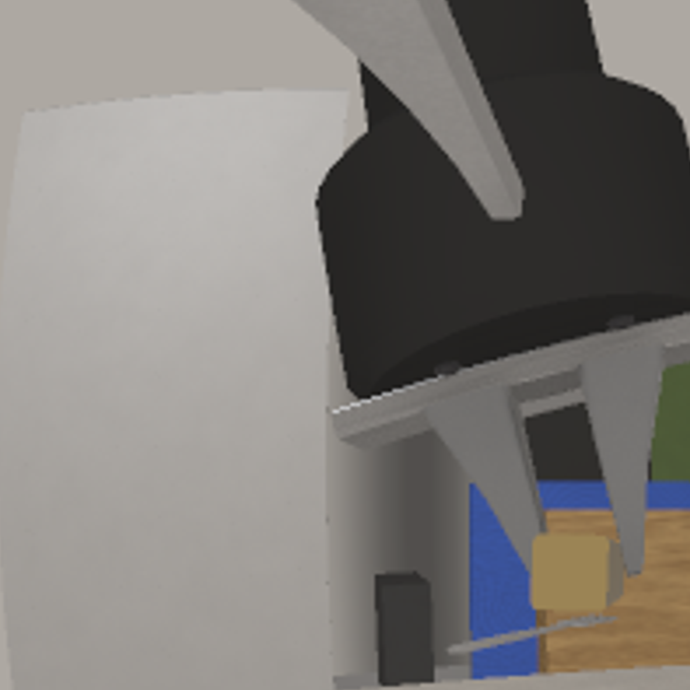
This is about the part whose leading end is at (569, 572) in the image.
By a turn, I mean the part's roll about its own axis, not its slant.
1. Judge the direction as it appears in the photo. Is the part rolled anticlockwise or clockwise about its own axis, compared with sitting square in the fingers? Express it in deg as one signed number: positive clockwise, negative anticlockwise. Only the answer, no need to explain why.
16
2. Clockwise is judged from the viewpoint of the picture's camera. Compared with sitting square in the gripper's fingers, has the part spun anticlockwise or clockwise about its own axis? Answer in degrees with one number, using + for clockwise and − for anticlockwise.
16
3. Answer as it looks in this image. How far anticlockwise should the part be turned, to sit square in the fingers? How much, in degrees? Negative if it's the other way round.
16
